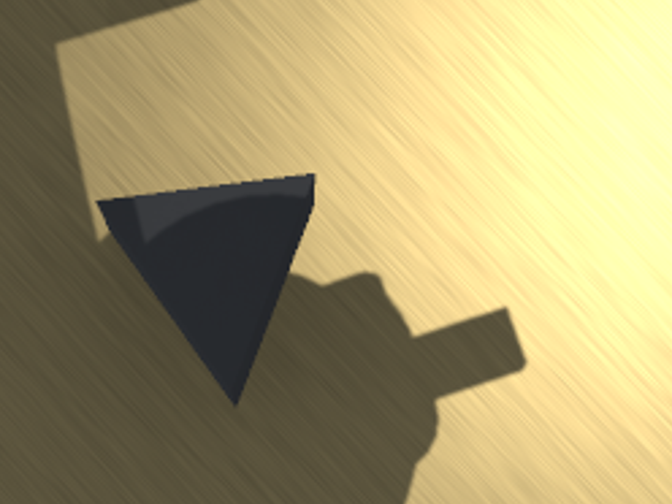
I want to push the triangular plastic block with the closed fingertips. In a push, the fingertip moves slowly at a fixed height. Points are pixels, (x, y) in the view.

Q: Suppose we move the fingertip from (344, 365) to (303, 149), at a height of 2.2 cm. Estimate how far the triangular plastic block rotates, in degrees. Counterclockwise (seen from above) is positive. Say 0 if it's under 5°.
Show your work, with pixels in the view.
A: In the view, it goes mostly up.
The center of mass is at (217, 268). Projected to the push's height, it's at (216, 263).
The push's line passes right of the center of mass.
Pushing up, right of the center of mass, turns it counterclockwise.
Answer: 25
